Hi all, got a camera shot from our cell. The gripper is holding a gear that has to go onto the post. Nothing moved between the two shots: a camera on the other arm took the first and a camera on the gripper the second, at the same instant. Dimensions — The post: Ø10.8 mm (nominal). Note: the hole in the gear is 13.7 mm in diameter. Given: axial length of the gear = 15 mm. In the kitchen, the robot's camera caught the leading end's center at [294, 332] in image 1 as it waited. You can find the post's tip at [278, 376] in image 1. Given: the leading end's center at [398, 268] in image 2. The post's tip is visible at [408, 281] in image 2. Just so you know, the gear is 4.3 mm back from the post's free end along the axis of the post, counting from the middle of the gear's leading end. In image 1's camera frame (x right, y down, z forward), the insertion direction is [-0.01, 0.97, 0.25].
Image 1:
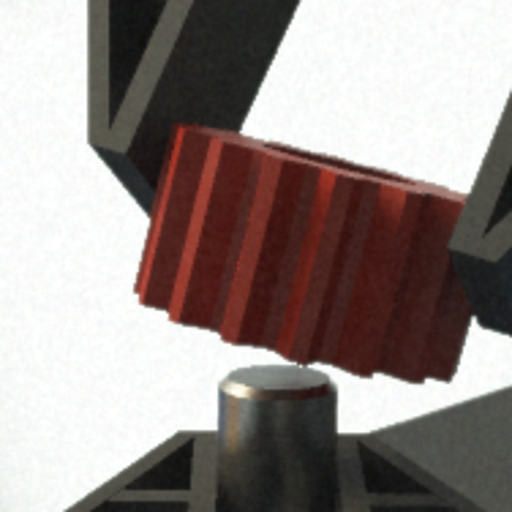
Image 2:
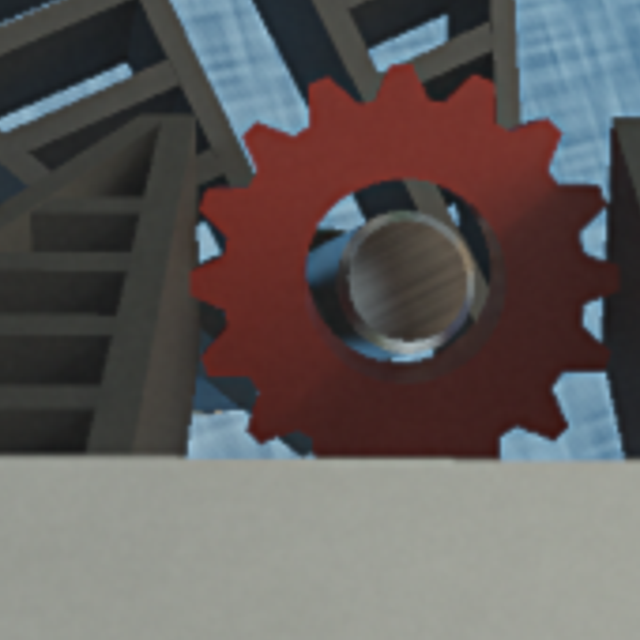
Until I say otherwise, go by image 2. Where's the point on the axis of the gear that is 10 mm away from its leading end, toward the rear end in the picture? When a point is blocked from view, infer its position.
[402, 276]
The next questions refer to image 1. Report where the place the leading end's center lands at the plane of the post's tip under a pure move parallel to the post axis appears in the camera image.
[293, 380]
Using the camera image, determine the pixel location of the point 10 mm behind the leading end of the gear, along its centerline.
[323, 221]
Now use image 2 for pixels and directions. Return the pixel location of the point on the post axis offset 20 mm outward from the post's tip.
[474, 257]
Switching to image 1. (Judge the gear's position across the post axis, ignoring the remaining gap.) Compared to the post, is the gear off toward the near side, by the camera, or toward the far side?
Toward the near side, 1.2 mm.
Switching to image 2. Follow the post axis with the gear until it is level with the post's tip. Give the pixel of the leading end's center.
[386, 273]
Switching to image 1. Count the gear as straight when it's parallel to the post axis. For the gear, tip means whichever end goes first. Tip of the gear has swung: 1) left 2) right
1
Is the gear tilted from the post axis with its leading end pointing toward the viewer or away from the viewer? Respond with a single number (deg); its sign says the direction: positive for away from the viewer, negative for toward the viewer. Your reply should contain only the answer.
-3.0
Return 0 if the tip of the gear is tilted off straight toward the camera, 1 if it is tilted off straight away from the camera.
0
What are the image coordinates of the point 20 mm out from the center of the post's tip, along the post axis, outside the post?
[283, 149]
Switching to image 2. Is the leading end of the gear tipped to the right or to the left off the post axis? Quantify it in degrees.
10.9 deg right
